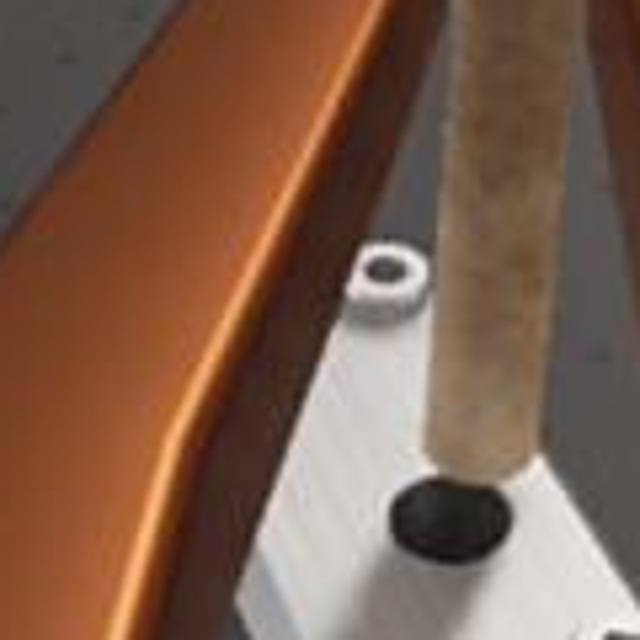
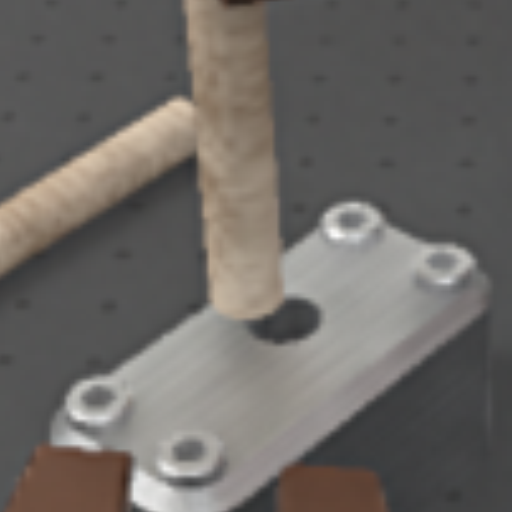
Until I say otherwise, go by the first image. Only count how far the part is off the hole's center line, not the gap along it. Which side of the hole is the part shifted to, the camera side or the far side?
The far side, 3.3 mm.
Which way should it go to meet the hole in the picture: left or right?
Left
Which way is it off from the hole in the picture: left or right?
Right
